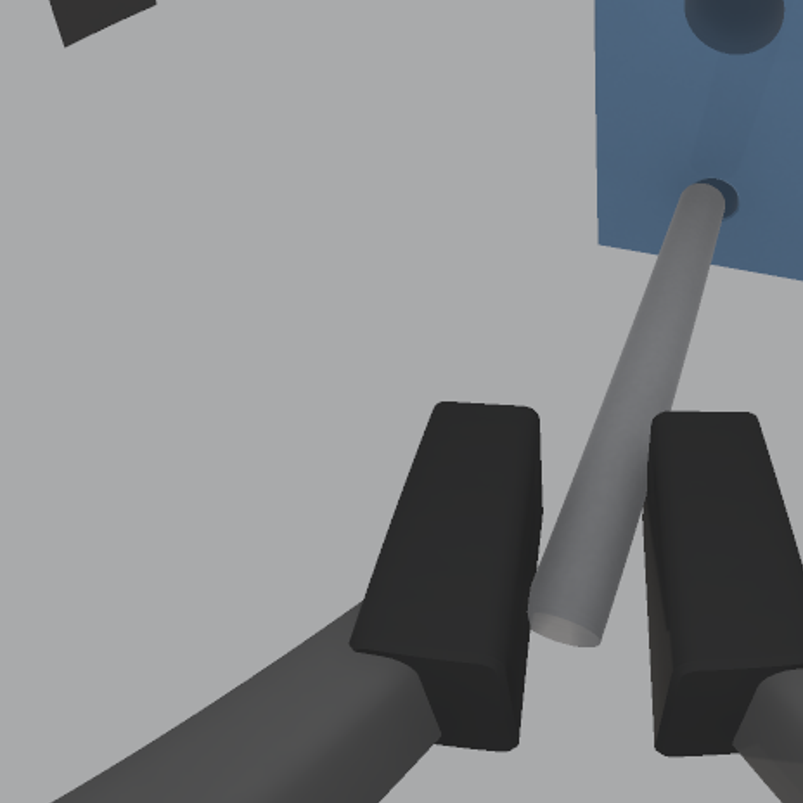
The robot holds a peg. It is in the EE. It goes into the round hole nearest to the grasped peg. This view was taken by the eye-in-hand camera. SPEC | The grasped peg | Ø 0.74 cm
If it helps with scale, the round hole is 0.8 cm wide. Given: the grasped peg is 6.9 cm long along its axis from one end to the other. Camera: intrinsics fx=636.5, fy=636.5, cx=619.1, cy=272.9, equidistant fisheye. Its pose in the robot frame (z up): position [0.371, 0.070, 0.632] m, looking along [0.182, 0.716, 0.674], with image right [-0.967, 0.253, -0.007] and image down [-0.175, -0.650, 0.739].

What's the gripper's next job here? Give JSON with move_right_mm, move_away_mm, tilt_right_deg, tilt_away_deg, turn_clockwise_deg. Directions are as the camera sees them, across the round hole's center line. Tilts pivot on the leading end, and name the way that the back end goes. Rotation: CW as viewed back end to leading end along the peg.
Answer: {"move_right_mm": 1.6, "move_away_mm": -0.2, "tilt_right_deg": 1, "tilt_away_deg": 3, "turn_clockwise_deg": 0}

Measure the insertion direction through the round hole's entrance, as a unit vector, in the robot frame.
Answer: [0.00, 1.00, 0.00]

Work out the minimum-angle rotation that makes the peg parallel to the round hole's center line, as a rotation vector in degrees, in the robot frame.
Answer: [-3, 0, -1]
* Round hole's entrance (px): [713, 200]
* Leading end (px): [702, 203]
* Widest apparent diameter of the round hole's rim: 50 px
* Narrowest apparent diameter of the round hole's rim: 40 px
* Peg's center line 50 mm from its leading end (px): [618, 460]
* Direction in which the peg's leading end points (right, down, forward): [0.27, -0.60, 0.75]
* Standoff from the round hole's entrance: 0.0013 m
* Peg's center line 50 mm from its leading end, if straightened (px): [624, 477]
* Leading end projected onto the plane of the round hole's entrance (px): [703, 198]
